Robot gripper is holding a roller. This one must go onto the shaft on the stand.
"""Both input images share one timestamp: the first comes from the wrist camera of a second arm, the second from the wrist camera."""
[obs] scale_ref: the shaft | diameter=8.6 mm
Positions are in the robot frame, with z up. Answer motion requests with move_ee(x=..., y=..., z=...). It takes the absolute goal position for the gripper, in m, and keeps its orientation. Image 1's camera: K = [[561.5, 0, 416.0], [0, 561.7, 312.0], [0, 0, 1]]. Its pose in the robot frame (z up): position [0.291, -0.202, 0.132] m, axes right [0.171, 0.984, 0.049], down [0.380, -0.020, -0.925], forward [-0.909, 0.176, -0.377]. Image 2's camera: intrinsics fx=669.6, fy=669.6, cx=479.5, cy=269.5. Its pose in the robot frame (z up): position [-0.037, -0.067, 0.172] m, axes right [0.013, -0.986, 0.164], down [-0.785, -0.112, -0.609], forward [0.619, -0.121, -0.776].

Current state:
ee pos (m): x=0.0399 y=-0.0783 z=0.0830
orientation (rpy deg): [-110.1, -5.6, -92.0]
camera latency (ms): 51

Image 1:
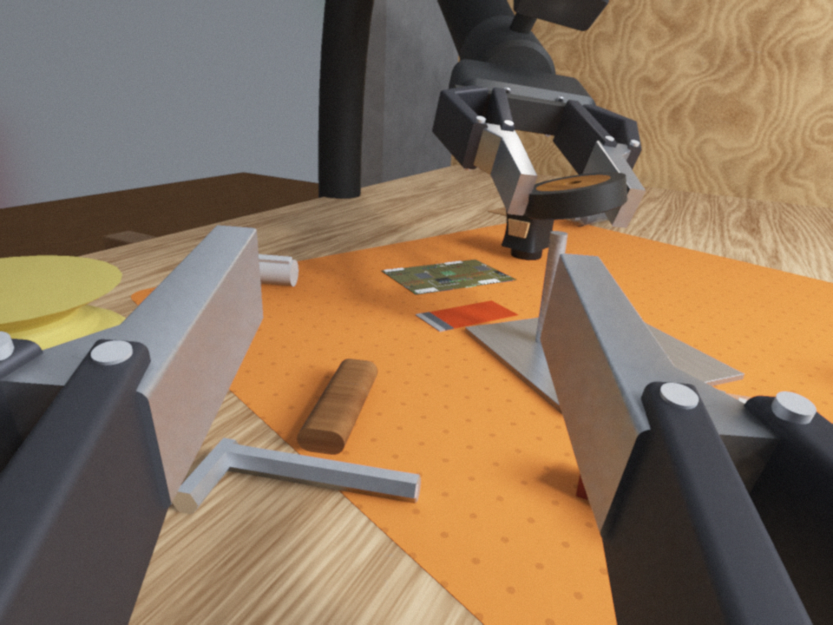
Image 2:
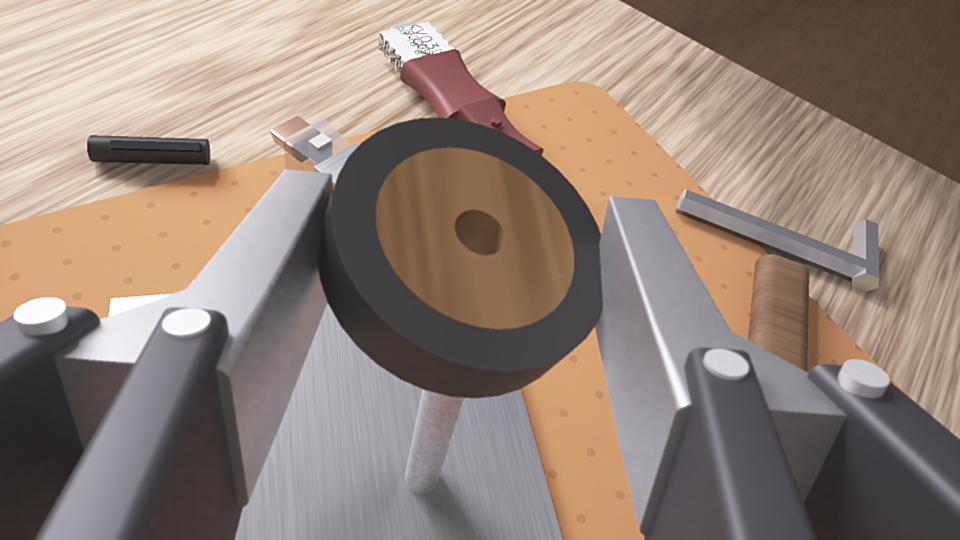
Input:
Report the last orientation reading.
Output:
[-110.1, -5.6, -92.0]

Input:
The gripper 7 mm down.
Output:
move_ee(x=0.0399, y=-0.0783, z=0.0760)
